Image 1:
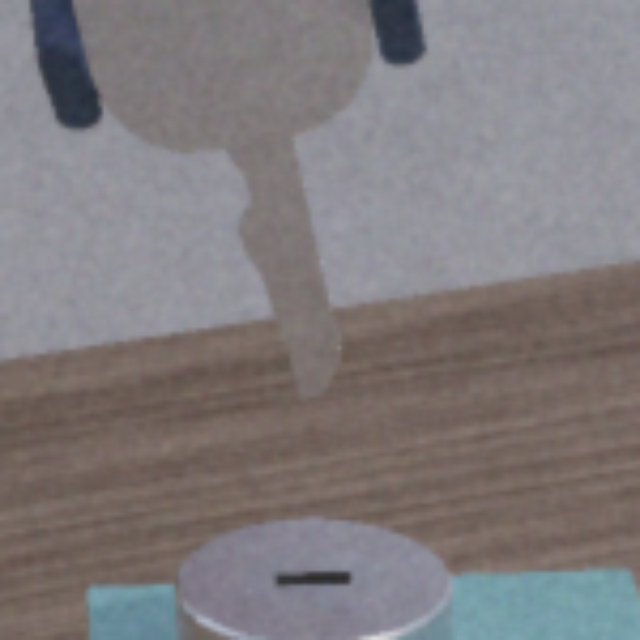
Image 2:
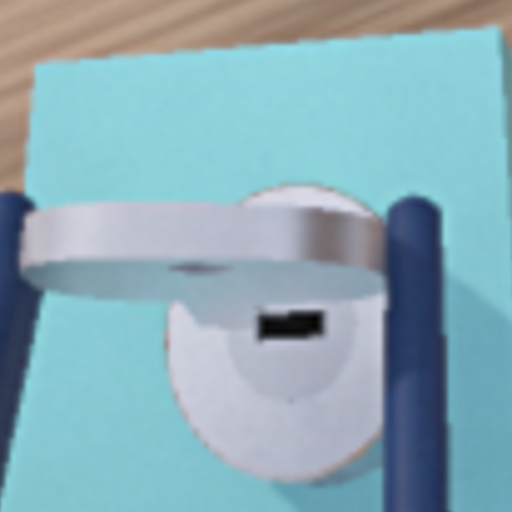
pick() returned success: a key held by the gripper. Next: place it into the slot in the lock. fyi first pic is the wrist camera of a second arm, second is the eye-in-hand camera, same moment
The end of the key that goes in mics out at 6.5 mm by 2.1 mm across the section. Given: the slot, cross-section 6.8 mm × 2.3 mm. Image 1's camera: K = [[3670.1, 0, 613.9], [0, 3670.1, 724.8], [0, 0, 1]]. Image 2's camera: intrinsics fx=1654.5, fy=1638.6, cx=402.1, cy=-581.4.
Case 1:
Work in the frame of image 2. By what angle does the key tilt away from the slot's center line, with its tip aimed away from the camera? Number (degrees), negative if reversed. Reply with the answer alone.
11
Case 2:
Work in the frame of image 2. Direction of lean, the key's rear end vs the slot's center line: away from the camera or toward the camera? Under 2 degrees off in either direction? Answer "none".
Toward
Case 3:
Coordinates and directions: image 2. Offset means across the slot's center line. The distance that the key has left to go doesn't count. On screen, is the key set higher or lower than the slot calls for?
lower
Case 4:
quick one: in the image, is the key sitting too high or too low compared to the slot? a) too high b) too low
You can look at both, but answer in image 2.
b
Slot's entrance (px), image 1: [313, 579]
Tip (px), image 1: [311, 391]
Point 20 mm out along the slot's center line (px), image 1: [313, 372]
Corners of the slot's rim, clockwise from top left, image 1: [274, 574], [350, 571], [352, 583], [276, 586]
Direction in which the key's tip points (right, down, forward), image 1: [0.16, 0.85, 0.50]
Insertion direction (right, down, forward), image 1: [-0.04, 0.87, 0.49]
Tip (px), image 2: [241, 316]
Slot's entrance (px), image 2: [291, 325]
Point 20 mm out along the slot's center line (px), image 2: [234, 298]
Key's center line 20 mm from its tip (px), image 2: [224, 286]
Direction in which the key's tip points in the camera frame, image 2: [-0.02, 0.56, 0.83]
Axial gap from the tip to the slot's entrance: 1.8 cm
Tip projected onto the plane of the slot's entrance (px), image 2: [291, 338]
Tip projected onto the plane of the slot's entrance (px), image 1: [312, 573]
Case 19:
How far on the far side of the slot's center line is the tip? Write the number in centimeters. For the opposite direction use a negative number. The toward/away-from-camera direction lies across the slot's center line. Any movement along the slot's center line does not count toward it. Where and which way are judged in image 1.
0.1
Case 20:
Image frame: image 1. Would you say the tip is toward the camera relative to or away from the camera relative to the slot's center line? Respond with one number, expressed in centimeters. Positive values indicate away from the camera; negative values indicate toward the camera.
0.1
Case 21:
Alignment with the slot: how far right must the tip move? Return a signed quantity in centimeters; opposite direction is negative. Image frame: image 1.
0.0
